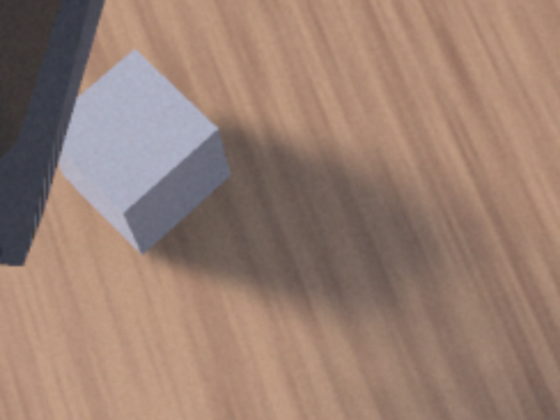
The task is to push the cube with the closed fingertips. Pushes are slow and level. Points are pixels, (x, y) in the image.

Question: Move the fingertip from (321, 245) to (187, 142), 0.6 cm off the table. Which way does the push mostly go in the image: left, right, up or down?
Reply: left

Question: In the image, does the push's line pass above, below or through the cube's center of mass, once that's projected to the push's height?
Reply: Above it

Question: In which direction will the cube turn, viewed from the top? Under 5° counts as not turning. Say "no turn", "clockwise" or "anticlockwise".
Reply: anticlockwise
